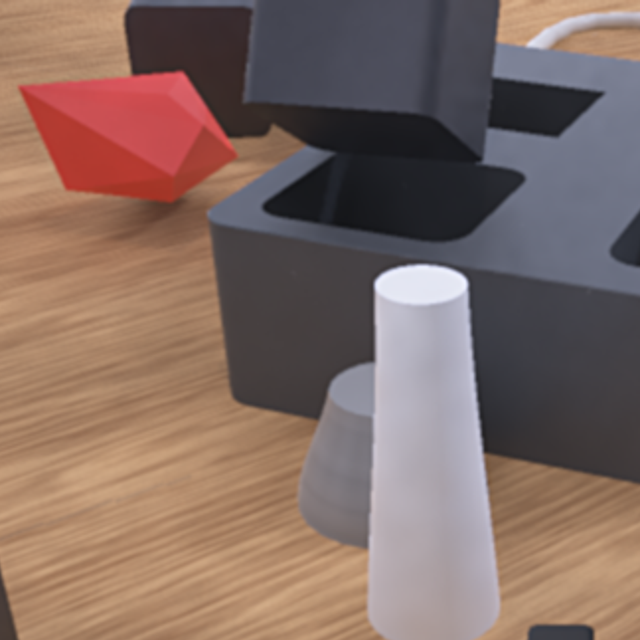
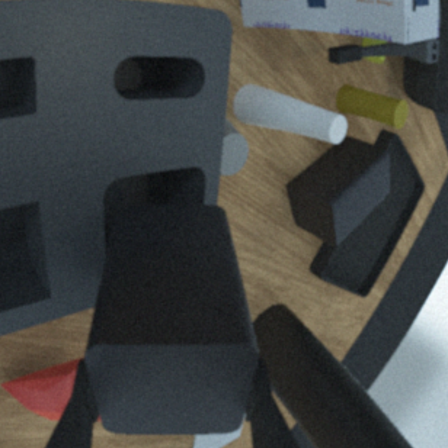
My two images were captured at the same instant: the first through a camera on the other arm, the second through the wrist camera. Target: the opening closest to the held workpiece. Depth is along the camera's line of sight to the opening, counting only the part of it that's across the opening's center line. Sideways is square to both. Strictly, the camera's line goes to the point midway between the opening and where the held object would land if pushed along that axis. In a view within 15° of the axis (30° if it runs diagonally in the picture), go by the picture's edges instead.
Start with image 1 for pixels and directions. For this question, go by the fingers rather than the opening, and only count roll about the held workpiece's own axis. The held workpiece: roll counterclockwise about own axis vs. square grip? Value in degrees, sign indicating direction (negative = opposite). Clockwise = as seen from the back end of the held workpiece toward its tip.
0
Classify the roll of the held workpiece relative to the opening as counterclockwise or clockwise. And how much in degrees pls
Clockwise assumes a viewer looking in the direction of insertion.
counterclockwise, 4°
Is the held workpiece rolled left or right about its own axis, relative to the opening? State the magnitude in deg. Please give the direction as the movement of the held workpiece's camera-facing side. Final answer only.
right, 4°
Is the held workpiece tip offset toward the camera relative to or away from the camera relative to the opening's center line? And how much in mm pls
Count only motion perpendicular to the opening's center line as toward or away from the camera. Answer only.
away, 2.7 mm
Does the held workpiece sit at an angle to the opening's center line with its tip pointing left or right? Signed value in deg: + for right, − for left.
-9
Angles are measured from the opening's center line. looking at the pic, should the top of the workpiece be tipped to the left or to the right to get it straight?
left
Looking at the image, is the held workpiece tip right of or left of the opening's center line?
left
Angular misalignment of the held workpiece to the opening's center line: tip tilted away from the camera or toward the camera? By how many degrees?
toward, 31°
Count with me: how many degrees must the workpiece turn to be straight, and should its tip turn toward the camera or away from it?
31 degrees, away from the camera.
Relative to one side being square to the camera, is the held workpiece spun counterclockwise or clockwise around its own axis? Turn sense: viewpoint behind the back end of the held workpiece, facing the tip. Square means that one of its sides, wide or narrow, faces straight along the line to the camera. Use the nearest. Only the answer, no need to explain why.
clockwise
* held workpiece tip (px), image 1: (369, 134)
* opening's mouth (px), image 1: (398, 191)
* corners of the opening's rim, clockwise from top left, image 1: (247, 212), (348, 143), (535, 171), (457, 247)
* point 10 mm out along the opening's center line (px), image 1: (396, 144)
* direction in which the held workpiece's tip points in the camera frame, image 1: [-0.11, 0.99, 0.03]
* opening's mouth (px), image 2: (157, 225)
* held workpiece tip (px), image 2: (171, 251)
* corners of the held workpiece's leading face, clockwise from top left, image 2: (115, 205), (227, 204), (219, 291), (123, 291)
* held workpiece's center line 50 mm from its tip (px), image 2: (171, 349)
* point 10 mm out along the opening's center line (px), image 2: (170, 235)
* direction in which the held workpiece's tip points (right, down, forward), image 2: [0.00, -0.61, 0.79]
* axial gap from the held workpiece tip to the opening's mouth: 11.3 mm
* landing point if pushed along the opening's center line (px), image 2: (156, 239)
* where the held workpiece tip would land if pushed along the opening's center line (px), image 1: (372, 187)
